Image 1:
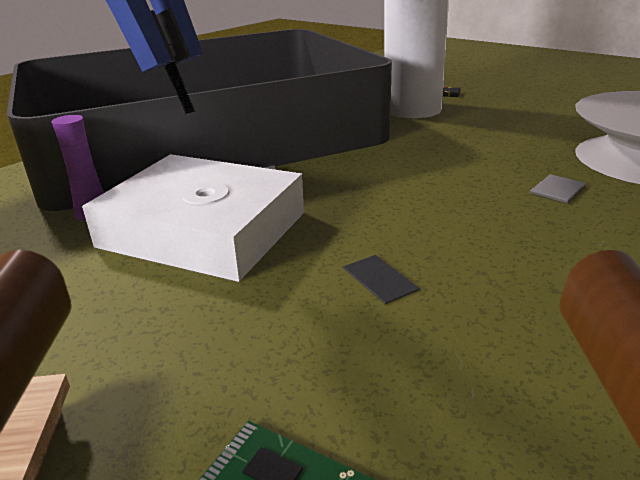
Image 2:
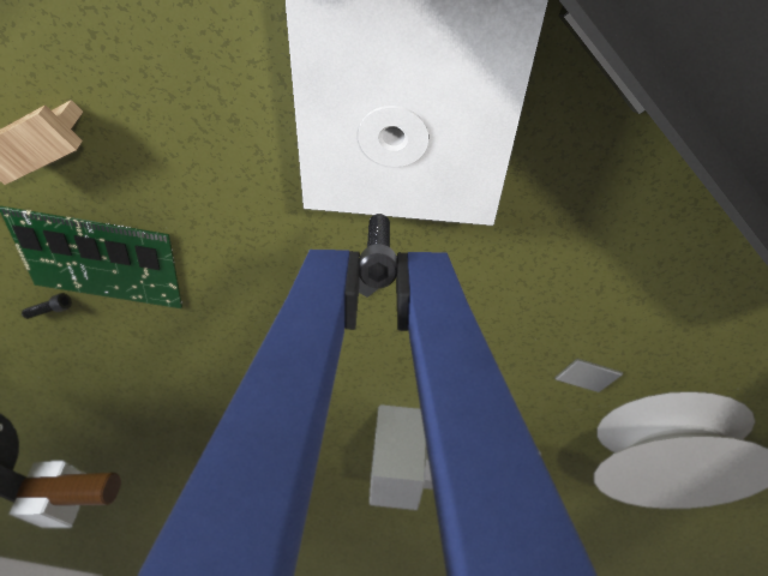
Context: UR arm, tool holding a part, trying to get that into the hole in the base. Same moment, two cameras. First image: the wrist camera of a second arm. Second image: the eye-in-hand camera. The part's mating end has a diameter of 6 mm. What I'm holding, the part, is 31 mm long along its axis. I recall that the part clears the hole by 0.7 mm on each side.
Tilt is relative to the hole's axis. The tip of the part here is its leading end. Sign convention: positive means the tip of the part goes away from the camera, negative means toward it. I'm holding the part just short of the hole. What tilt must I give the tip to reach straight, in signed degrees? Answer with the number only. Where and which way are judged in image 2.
-22
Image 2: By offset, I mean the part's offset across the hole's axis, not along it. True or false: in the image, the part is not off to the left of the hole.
False
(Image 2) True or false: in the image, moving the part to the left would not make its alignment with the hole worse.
False
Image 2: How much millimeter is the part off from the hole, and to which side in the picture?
0.7 mm to the left
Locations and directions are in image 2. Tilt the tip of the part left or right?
Right
